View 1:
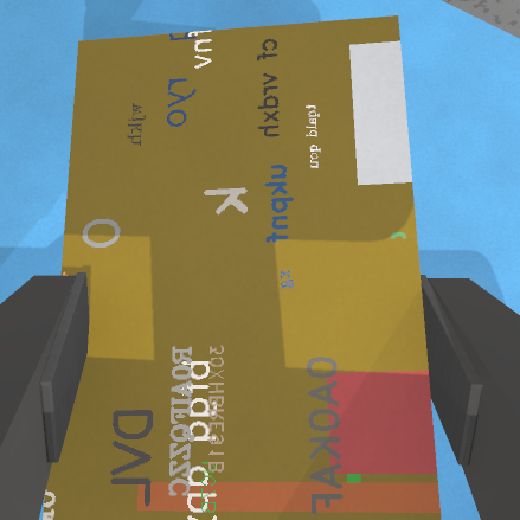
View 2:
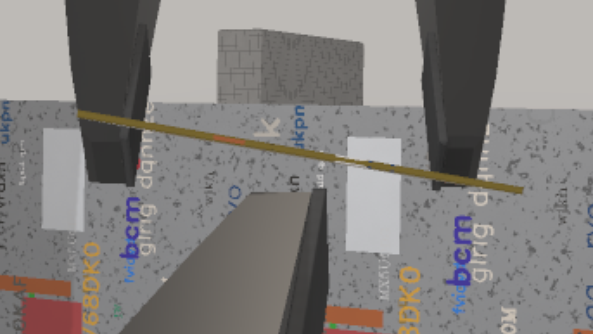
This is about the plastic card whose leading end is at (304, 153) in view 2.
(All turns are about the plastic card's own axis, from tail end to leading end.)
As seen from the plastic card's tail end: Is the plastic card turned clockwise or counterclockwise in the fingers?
counterclockwise
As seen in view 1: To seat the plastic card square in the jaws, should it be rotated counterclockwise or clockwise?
clockwise
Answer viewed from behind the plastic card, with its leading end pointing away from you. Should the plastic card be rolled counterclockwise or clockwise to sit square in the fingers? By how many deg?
clockwise, 9°
